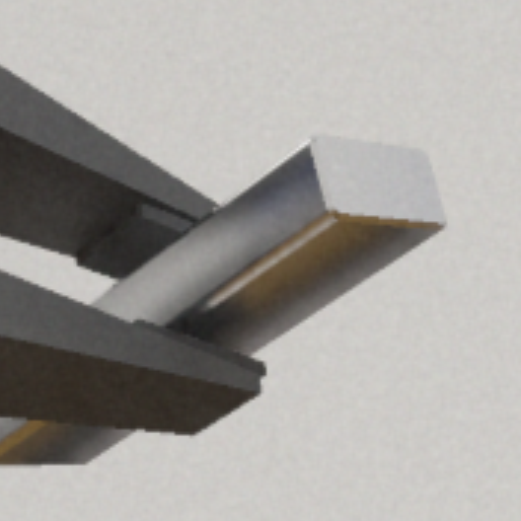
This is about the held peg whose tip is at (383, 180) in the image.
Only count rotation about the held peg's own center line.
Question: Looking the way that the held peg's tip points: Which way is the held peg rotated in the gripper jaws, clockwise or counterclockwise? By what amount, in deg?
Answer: Clockwise, 16°

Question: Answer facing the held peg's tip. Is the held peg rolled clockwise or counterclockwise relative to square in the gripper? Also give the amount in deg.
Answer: Counterclockwise, 16°

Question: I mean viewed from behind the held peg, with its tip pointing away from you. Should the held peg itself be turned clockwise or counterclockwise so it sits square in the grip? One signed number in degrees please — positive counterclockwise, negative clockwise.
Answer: 16
